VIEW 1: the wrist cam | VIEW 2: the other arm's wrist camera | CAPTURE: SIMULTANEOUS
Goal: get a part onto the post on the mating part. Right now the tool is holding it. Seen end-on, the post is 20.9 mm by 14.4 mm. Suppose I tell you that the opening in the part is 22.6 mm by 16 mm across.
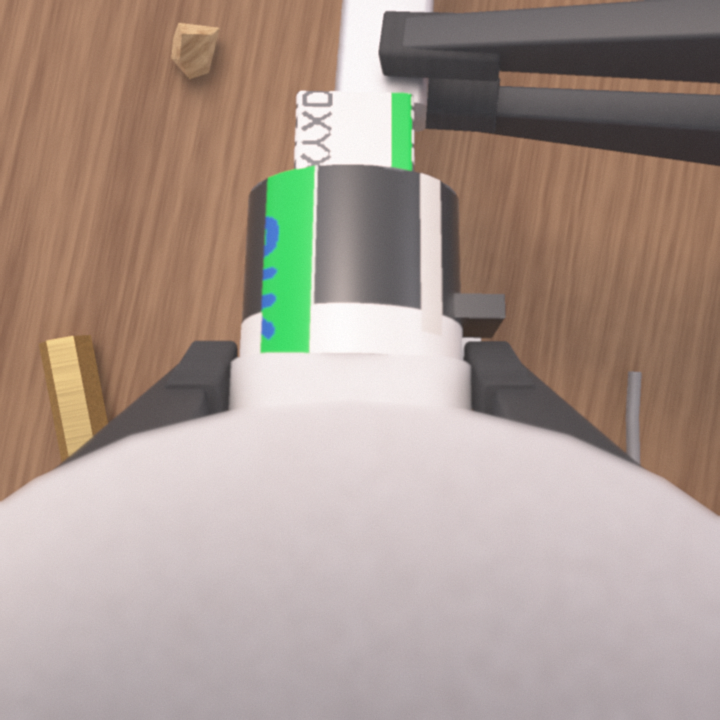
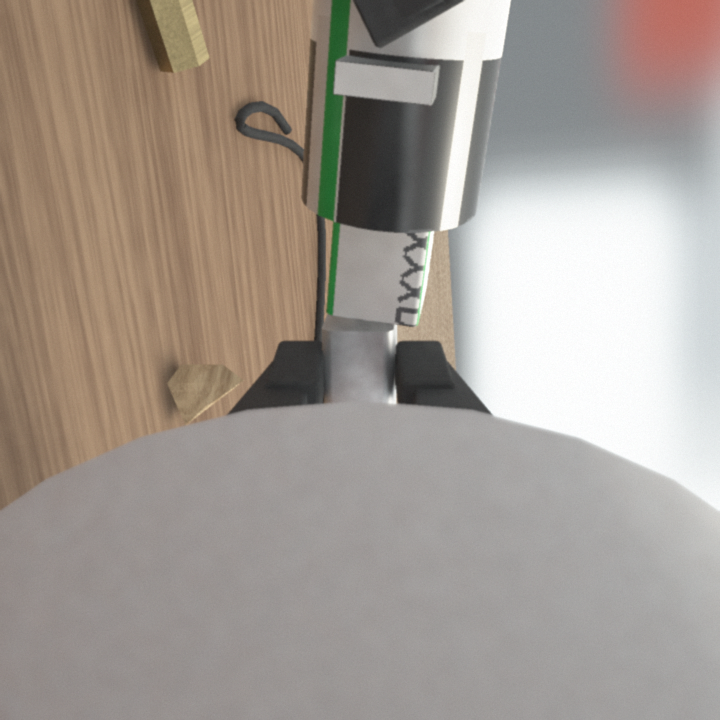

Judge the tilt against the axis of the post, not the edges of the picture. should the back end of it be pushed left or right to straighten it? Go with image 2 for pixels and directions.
left

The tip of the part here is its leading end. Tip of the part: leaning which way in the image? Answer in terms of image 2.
Left

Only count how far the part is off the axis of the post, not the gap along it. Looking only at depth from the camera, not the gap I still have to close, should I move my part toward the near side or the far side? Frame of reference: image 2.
Toward the near side.

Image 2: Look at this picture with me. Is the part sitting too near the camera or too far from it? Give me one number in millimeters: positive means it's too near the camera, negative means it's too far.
-5 mm

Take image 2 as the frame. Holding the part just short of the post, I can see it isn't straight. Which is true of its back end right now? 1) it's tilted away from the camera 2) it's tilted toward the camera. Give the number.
2

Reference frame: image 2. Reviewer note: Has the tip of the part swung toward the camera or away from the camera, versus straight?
The tip has swung 4° away from the camera.

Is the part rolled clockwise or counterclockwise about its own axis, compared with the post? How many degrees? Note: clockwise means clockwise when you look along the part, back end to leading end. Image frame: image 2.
4° clockwise

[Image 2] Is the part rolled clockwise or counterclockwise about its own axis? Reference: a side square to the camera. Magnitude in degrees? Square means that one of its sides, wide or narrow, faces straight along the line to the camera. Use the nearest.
5° clockwise
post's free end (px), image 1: (380, 115)
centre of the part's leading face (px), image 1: (355, 115)
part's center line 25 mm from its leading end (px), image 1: (353, 217)
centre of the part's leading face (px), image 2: (378, 299)
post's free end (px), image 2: (361, 314)
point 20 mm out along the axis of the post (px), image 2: (361, 219)
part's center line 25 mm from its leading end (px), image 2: (391, 183)
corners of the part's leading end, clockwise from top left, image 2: (345, 273), (426, 285), (417, 328), (324, 315)
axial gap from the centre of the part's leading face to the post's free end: 0.2 cm
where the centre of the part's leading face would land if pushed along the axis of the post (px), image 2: (378, 307)
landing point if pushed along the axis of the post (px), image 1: (355, 107)
